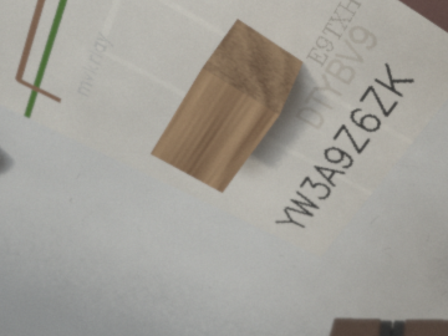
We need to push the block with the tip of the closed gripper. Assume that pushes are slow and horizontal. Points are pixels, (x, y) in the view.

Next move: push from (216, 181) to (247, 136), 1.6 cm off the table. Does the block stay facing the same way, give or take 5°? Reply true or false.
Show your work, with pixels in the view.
In the view, it goes mostly up.
The center of mass is at (229, 106). Projected to the push's height, it's at (232, 101).
The push's line passes right of the center of mass.
Pushing up, right of the center of mass, turns it counterclockwise.
Answer: false
